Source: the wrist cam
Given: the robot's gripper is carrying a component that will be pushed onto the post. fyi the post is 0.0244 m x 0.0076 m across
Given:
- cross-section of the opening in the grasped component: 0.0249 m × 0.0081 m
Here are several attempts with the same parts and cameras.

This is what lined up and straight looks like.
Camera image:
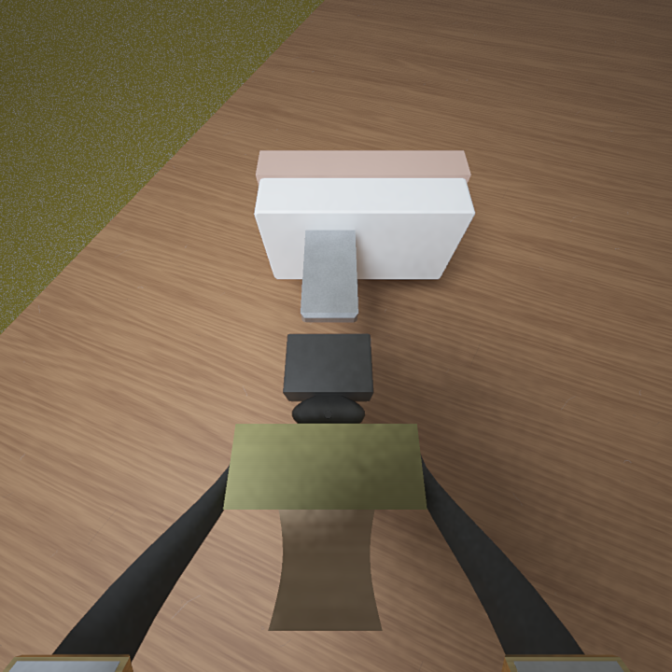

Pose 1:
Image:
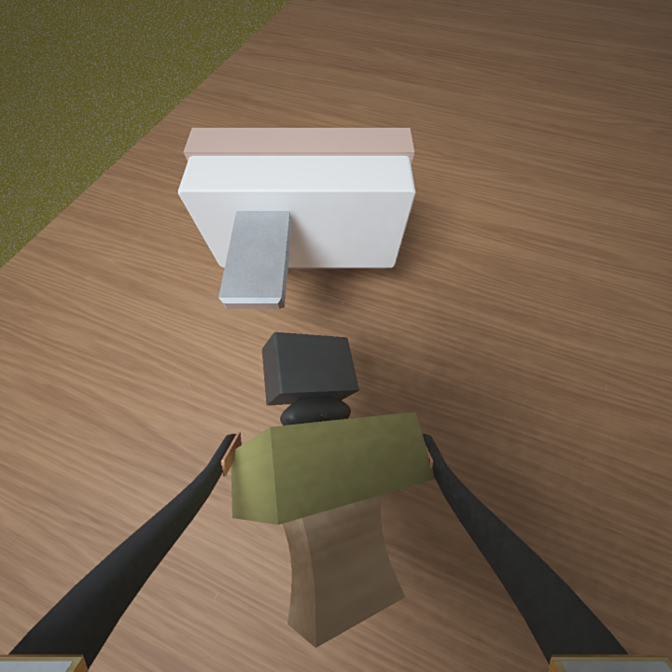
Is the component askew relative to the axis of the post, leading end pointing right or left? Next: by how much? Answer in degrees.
left, 10°

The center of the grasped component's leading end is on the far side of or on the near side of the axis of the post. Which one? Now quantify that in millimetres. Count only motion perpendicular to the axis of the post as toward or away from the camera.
far side, 6 mm
